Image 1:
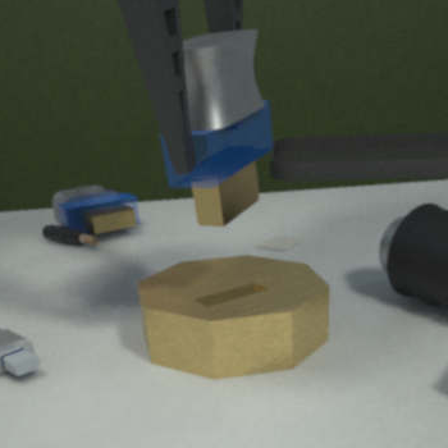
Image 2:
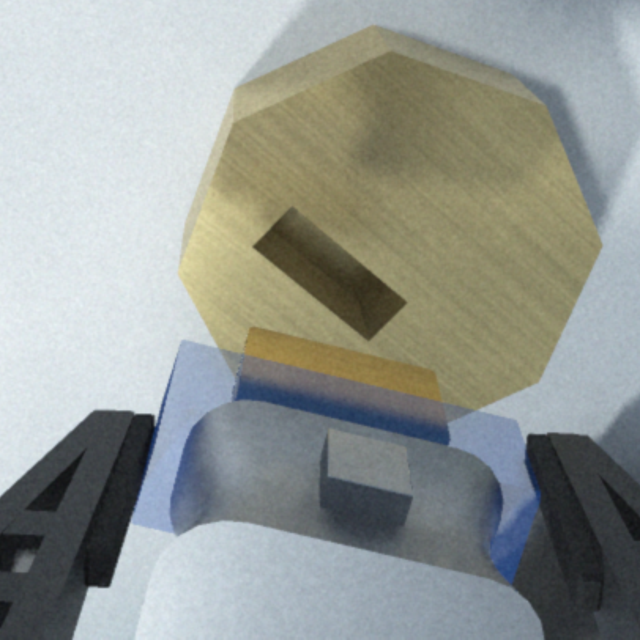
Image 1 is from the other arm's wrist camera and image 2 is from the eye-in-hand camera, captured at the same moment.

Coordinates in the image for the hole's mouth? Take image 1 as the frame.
(231, 294)
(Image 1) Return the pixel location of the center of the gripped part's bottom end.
(229, 212)
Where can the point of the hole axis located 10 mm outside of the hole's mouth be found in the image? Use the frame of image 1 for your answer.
(230, 266)
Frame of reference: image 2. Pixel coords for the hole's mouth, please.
(331, 275)
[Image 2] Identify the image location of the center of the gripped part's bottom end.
(334, 376)
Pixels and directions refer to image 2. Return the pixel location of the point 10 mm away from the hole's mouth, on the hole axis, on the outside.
(336, 304)
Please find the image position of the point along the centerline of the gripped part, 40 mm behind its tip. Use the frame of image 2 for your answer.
(337, 579)
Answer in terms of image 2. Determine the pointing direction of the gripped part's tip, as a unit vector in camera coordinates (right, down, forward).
[0.00, -0.19, 0.98]
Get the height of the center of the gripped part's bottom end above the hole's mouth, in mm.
28.3 mm
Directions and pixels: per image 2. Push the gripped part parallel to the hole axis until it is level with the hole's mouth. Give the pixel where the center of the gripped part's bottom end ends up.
(318, 282)
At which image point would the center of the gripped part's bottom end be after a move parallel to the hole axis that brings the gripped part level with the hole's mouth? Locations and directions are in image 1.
(233, 296)
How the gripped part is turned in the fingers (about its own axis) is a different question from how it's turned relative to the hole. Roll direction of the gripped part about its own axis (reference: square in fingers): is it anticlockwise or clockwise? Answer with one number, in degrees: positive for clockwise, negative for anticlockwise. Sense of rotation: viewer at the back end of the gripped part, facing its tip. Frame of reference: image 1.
11.4
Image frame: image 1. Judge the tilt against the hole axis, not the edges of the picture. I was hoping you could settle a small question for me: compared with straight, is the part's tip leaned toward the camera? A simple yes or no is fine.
No
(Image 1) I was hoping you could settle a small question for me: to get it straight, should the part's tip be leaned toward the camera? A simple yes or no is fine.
Yes
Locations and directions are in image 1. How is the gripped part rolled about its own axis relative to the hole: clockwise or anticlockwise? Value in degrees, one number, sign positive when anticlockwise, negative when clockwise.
28.3
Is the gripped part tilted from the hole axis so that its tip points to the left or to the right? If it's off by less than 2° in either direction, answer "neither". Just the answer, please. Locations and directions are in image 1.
Right
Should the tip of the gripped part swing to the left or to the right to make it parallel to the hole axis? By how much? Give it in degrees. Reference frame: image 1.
Left, 4.6°
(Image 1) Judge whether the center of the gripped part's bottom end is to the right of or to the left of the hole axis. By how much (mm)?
Right, 0.8 mm
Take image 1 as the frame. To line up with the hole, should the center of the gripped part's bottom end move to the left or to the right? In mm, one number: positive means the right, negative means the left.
-0.8
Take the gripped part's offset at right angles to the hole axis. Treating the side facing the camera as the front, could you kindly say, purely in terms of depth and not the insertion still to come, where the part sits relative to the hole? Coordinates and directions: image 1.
In front of it
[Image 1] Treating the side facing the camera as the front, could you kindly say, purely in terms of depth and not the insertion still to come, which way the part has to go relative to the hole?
Toward the back
